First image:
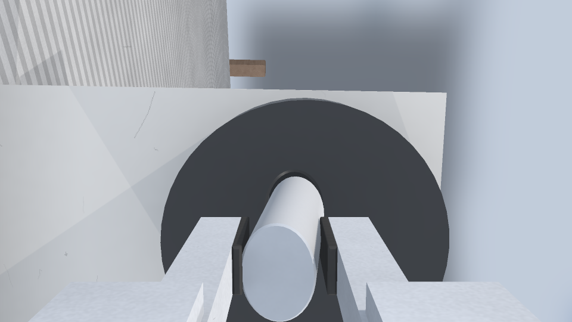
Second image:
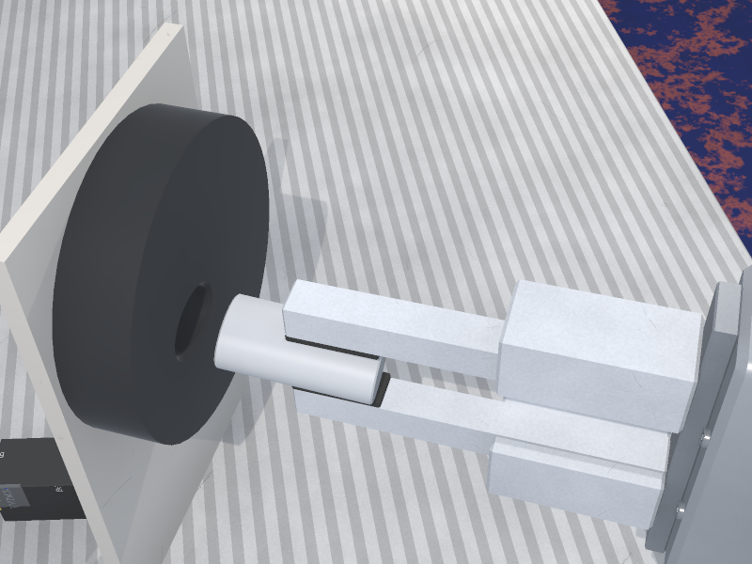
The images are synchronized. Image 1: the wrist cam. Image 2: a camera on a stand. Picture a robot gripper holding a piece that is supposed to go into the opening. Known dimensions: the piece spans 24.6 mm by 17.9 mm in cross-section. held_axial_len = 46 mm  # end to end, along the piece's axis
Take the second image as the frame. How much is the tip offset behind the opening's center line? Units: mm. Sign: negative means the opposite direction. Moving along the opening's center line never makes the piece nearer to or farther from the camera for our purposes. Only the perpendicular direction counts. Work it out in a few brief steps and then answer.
The second image: tip at (227, 330), opening at (194, 321)
The first image: tip at (296, 213), opening at (293, 208)
Let g be the gap along the axis, d the offset away from the second image's camera, and s the offset downward in the second image
s ≈ 0.5 mm
In the second image it looks 9.8 mm out along the axis: 0.93 g + 0.36 d = 9.8
In the first image it looks 0.5 mm across the axis (right is positive): -0.84 d - 0.55 s = 0.5
Solving: g = 10.9 mm, d = -0.9 mm
Answer: -0.9
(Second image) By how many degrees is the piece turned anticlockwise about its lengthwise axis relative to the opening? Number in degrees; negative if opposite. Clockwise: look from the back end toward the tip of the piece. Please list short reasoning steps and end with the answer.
Across its tip, its midline runs from (214, 360) to (239, 300)
Matched to the opening, that would run from (214, 360) to (239, 301)
So it's rolled about 1° anticlockwise
Answer: 1
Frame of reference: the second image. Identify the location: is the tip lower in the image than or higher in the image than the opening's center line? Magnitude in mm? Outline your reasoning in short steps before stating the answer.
Tip at (227, 330), opening at (194, 321)
Gap along the axis ≈ 10.9 mm
Pushed straight in, it lands at (192, 322)
Its miss has a component of 1.7 px toward the bottom of the picture
Scale that way ≈ 3.42 px/mm
Offset = 1.7 / 3.42 = 0.5 mm
Answer: 0.5 mm lower
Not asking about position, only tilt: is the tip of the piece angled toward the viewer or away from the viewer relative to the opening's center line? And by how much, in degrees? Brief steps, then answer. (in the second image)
If it were straight, the piece would be seen about 71° from end-on
It's seen about 78° from end-on
Its back end leans 78 - 71 = 7° away from the viewer, so its tip points toward the viewer
Answer: 7 degrees toward
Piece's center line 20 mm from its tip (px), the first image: (289, 235)
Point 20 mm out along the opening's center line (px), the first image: (295, 224)
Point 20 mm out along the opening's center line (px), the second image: (258, 334)
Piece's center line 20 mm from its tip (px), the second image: (293, 345)
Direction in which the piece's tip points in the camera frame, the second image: [-0.97, -0.22, 0.09]
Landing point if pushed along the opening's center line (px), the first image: (295, 205)
